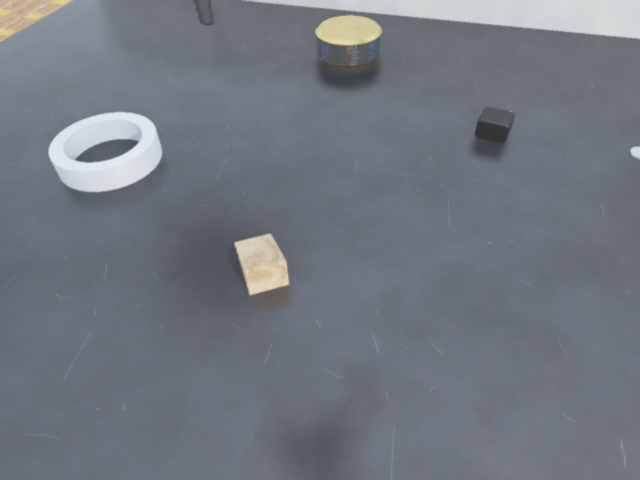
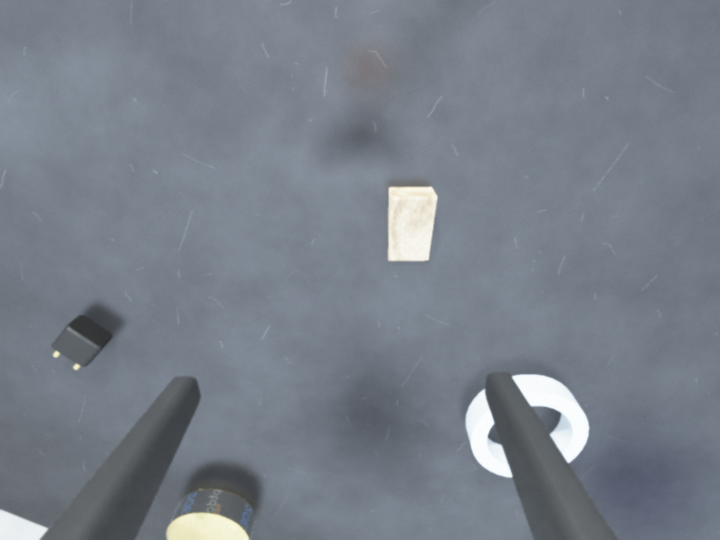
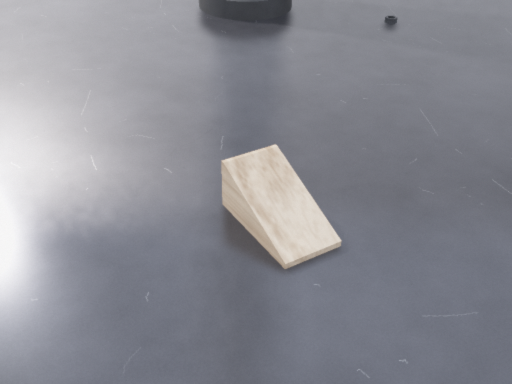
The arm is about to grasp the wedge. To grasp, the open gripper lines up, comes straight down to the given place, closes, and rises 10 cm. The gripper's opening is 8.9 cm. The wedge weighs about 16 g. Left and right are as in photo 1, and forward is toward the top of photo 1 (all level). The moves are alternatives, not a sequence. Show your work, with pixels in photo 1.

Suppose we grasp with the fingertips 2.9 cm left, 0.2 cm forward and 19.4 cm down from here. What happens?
Open fingertips: (222, 273) and (329, 244)
Their height above the table: 0.6 cm
Way in: clear.
The fingers overlap it by 1.3 cm from their tips.
Width at the pads: 3.0 cm
Once gripped, the pads press on it head-on.
Weight: about 16 g
Center of mass: (261, 262), 0.3 cm horizontally from the middle of where it's gripped
The pads can hold that.
Answer: It's held firmly, and lifts cleanly.

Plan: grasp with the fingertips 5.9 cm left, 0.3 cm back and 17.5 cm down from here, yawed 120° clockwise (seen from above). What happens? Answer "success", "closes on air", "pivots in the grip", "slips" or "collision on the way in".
Open fingertips: (215, 292) and (251, 208)
Their height above the table: 2.6 cm
Way in: clear.
Between the pads: nothing. They close 0.8 cm short of it.
Answer: closes on air

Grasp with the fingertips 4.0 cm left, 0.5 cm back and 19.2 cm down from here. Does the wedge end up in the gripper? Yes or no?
Open fingertips: (205, 278) and (315, 248)
Their height above the table: 0.9 cm
Way in: clear.
The fingers overlap it by 1.1 cm from their tips.
Width at the pads: 3.0 cm
Once gripped, the pads press on it head-on.
Weight: about 16 g
Center of mass: (261, 262), 0.0 cm horizontally from the middle of where it's gripped
The pads can hold that.
Answer: Yes

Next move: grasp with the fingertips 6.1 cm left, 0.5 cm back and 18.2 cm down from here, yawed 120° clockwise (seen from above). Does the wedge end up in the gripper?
Open fingertips: (214, 300) and (250, 216)
Their height above the table: 1.9 cm
Way in: clear.
Between the pads: nothing. They close 0.2 cm short of it.
Answer: No.

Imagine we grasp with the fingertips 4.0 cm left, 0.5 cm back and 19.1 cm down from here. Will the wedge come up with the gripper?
Open fingertips: (205, 277) and (315, 247)
Their height above the table: 1.0 cm
Way in: clear.
The fingers overlap it by 1.1 cm from their tips.
Width at the pads: 3.0 cm
Once gripped, the pads press on it head-on.
Weight: about 16 g
Center of mass: (261, 262), 0.0 cm horizontally from the middle of where it's gripped
The pads can hold that.
Answer: Yes.
